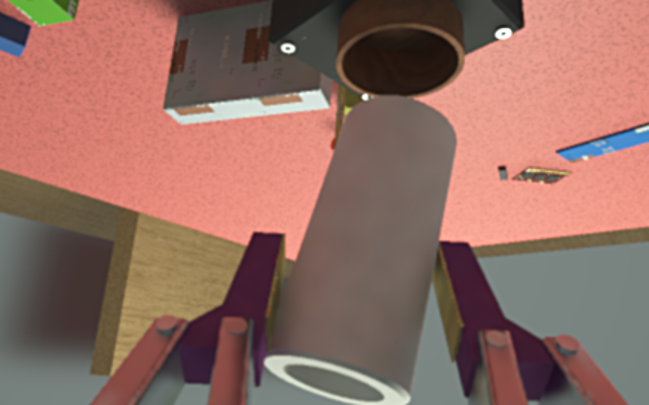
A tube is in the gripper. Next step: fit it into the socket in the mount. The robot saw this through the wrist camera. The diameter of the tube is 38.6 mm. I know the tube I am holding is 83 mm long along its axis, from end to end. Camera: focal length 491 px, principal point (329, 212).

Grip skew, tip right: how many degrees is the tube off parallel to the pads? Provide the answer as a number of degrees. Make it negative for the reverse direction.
13
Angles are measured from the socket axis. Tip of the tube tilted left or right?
Right
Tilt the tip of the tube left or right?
Left
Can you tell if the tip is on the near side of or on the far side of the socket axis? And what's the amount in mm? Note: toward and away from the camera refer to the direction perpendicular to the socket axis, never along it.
Far side, 1.6 mm
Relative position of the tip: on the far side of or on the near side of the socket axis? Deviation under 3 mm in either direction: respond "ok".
ok
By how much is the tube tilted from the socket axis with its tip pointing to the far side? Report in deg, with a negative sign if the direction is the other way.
15
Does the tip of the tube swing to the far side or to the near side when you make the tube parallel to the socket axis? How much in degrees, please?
Near side, 15 degrees
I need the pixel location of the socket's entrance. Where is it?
(399, 66)
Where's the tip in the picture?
(398, 138)
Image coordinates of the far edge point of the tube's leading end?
(395, 173)
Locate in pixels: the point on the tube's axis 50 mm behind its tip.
(363, 268)
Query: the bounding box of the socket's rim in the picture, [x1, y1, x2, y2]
[341, 27, 458, 97]
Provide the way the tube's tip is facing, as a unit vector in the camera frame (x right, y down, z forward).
[0.27, -0.82, 0.51]
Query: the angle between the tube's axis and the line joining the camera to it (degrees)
49 degrees
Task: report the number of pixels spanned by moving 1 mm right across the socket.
2.9
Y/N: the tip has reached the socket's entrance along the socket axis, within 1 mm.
No
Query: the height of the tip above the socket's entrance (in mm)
27.3 mm
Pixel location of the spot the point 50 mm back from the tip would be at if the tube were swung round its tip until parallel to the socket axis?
(398, 286)
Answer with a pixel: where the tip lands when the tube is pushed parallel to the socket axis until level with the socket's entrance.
(399, 69)
